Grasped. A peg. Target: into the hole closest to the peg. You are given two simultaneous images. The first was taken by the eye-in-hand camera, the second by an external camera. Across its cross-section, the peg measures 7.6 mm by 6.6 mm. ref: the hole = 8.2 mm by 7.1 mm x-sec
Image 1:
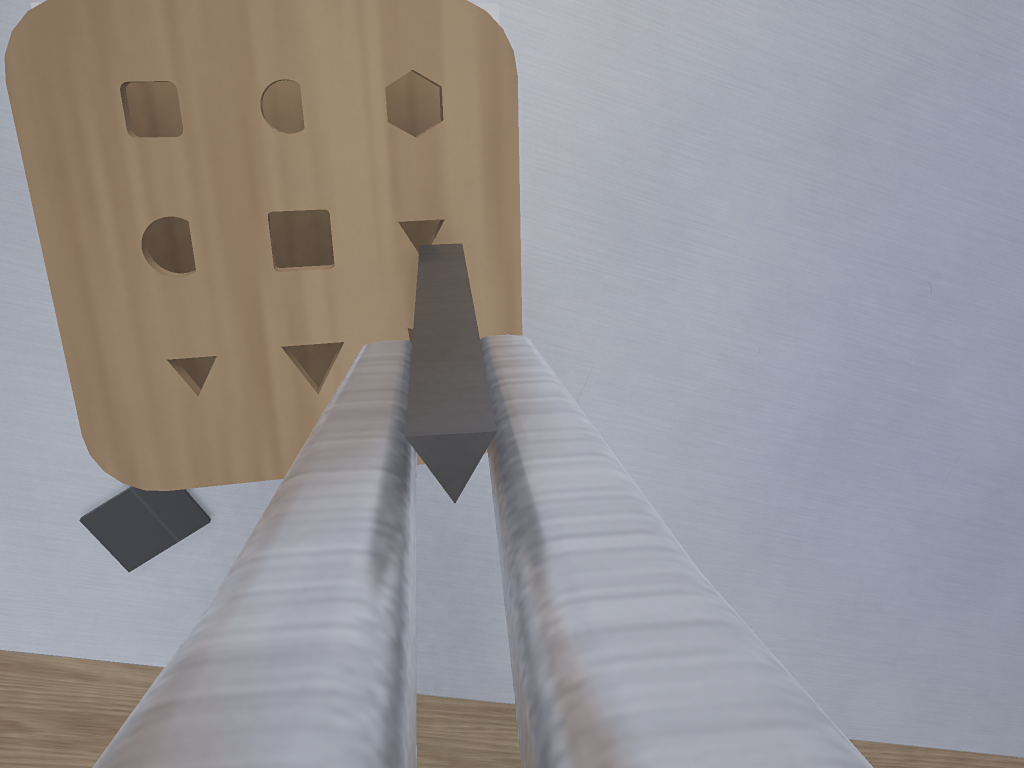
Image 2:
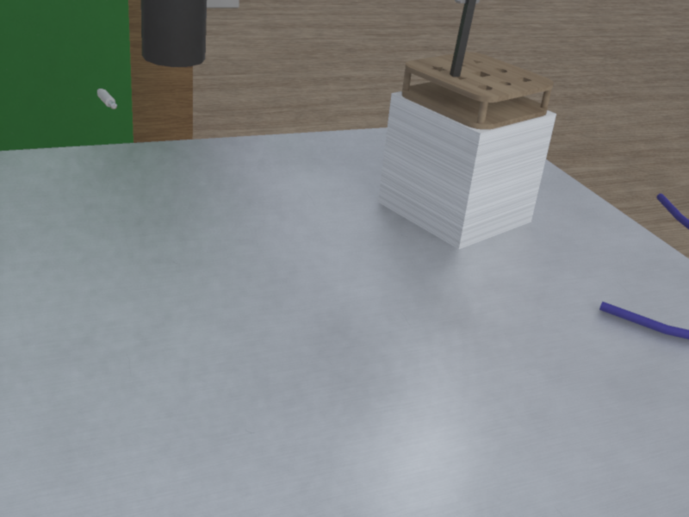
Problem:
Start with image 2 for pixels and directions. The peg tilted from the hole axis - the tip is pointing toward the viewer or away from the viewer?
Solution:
toward

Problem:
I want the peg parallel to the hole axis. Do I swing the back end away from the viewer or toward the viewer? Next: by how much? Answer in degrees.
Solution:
toward, 6°

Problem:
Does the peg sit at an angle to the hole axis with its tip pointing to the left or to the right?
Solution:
left
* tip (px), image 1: [441, 256]
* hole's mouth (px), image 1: [422, 234]
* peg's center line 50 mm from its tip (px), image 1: [446, 342]
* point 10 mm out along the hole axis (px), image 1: [428, 243]
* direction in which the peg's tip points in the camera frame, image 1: [-0.09, -0.36, 0.93]
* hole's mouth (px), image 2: [461, 77]
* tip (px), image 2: [454, 76]
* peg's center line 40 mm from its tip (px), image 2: [466, 16]
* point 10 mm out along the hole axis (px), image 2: [463, 63]
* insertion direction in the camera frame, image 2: [-0.10, 0.87, 0.49]
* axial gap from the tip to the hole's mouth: 0.5 mm
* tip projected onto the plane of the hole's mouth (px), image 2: [453, 76]
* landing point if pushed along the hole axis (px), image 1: [441, 255]
